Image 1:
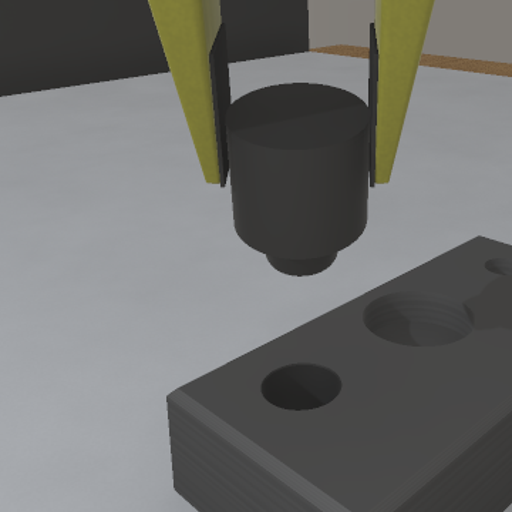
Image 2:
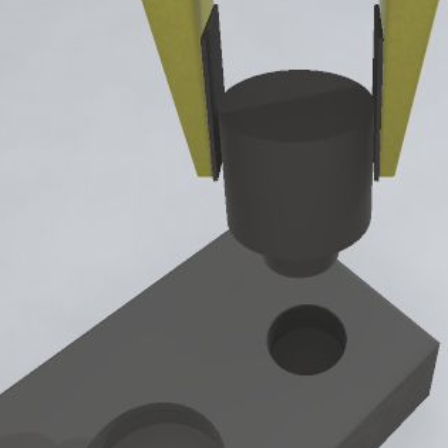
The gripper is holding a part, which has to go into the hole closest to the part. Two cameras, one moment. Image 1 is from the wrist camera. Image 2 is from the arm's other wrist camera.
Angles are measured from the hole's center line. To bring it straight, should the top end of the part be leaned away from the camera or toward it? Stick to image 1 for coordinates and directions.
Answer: Lean it 14.8 degrees away from the camera.
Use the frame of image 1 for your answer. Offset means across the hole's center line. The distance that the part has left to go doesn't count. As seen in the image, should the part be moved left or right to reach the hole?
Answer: Left
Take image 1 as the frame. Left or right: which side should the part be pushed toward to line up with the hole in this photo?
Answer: left
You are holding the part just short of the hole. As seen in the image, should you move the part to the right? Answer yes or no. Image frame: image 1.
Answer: No
